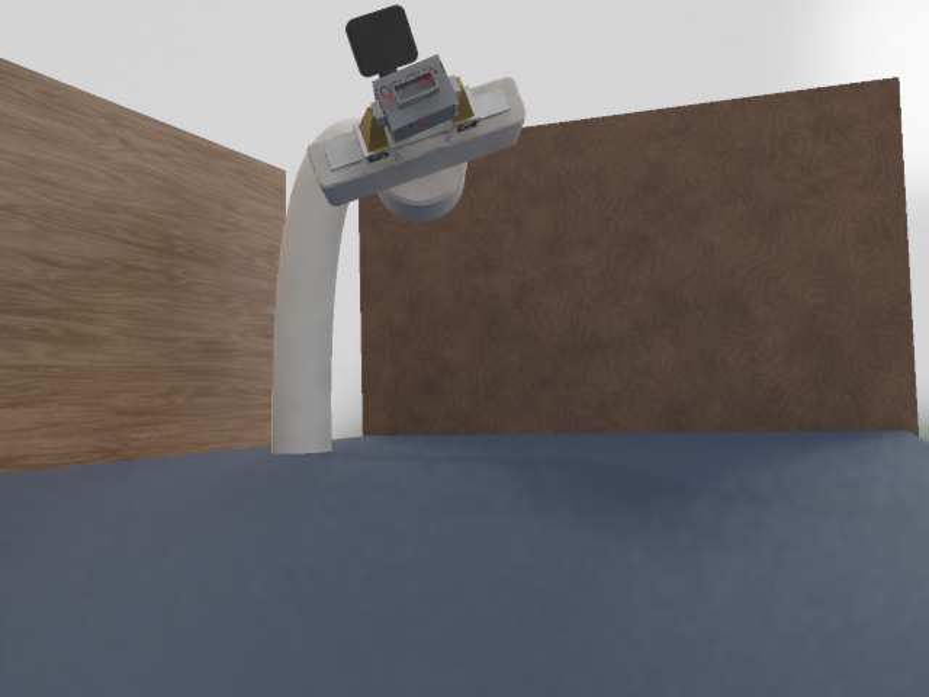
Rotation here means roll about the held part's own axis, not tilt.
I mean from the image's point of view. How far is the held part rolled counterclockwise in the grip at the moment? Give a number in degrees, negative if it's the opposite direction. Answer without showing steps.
4.2
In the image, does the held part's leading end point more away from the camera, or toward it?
Toward
